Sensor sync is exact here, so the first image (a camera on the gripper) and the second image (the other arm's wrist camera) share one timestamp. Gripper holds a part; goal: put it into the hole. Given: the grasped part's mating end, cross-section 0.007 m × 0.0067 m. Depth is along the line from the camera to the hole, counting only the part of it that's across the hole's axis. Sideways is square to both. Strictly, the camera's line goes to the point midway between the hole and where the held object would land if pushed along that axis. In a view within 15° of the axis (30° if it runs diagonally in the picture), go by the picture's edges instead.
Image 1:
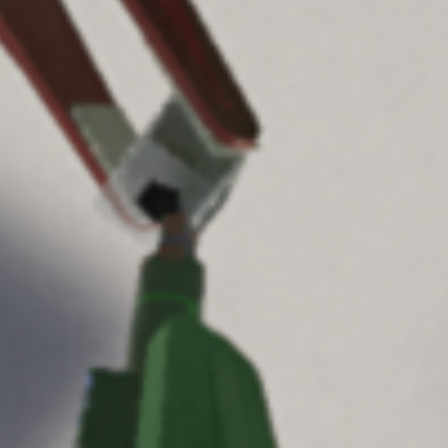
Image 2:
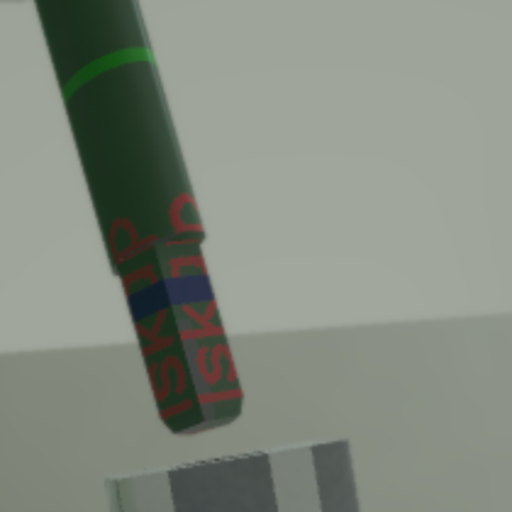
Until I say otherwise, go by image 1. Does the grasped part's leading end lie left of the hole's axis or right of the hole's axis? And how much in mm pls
4.7 mm right

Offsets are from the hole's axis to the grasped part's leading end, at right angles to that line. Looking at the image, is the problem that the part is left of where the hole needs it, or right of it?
It's right of it.

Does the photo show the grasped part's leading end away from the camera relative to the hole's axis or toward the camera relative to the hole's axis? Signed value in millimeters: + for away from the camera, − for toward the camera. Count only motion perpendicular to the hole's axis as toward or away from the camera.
+0.8

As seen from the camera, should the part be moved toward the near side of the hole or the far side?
near

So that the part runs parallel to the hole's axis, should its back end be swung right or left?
Left

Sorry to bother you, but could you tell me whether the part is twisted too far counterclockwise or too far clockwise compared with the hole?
Counterclockwise

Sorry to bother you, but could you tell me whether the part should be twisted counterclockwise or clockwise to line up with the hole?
Clockwise
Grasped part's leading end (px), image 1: (178, 226)
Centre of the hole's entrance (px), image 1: (159, 202)
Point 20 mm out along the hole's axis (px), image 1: (129, 255)
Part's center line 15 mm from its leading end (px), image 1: (173, 269)
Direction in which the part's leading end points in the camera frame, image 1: [0.04, -0.46, 0.89]
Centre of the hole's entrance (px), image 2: (219, 459)
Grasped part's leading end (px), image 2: (207, 426)
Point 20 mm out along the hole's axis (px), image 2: (174, 203)
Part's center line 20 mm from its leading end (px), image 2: (140, 191)
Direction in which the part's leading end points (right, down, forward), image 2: [0.28, 0.96, -0.02]
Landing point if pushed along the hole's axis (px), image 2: (213, 459)
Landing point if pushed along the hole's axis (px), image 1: (181, 219)

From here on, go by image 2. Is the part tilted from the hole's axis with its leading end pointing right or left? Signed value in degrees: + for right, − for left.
+6

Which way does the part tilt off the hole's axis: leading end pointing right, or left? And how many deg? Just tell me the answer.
6° right
